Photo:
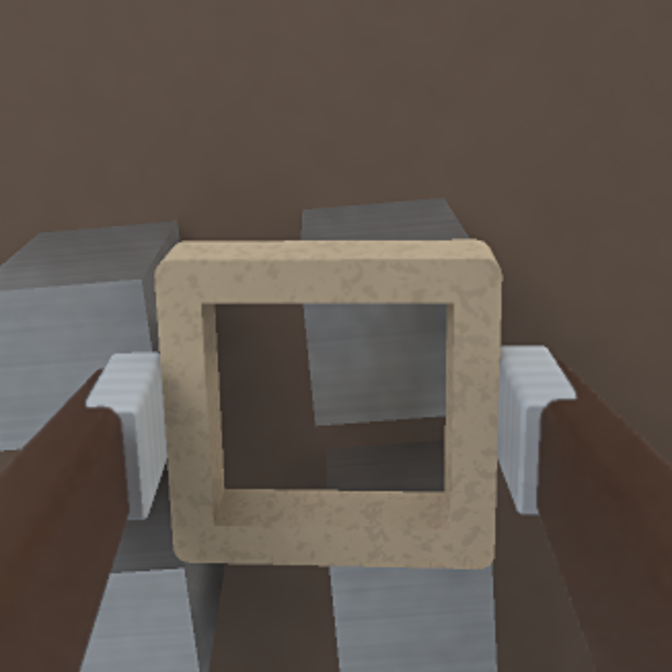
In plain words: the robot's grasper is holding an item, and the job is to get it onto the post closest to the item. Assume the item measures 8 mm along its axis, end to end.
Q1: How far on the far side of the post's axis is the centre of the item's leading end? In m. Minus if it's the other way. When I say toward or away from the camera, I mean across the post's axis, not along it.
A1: 0.002
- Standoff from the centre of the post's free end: 0.008 m

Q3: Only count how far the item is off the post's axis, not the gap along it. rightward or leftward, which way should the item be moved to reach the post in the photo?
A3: rightward

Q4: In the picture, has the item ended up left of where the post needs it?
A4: Yes
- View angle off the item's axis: 26°
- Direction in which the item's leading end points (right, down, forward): [0.07, -0.22, 0.97]

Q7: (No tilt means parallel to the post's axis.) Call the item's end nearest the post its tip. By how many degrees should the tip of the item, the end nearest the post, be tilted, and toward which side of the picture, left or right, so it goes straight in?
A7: 3° to the left

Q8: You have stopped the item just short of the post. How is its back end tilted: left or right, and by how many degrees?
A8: Left, 3°

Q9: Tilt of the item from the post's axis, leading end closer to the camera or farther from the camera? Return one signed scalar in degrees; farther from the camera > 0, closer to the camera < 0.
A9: 1

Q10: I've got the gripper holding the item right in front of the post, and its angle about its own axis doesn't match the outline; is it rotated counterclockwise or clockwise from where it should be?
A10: It's rotated 4° clockwise from where it should be.

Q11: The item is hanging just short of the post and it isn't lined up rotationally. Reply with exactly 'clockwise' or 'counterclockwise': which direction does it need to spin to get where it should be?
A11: counterclockwise
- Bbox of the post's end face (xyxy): [299, 250, 485, 426]
